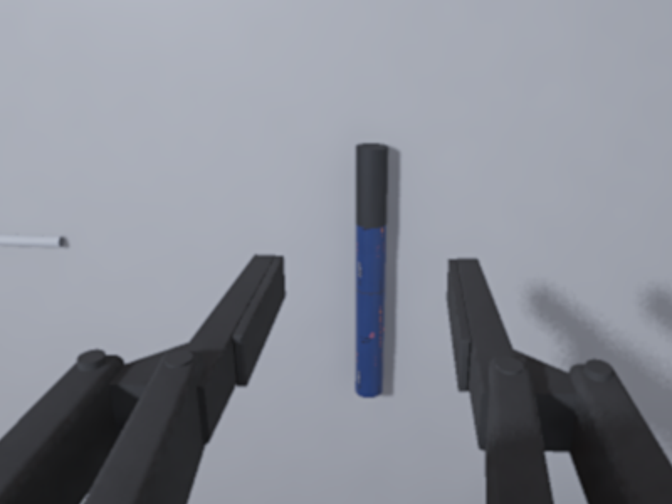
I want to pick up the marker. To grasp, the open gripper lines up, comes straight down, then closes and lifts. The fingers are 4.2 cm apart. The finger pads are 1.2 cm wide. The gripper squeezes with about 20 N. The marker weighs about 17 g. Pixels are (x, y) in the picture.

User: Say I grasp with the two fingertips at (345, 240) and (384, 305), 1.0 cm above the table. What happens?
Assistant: A finger hits the marker on the way in.
